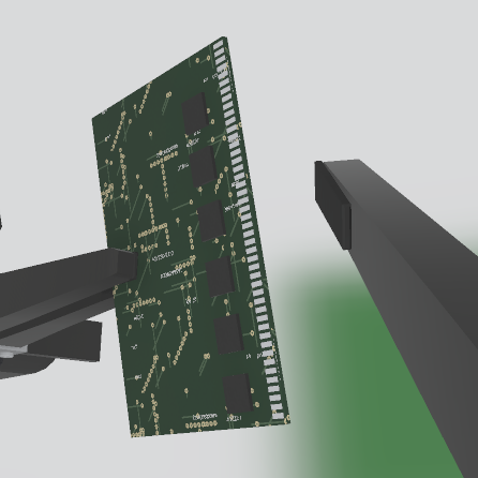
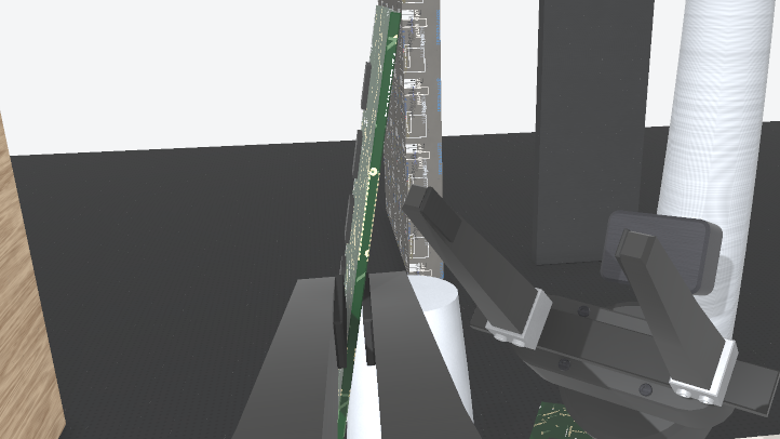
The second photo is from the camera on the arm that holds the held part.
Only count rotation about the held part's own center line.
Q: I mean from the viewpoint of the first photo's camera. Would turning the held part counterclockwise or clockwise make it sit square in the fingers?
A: Clockwise
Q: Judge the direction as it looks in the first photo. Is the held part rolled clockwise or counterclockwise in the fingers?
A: Counterclockwise
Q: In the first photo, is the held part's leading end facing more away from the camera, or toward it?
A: Toward
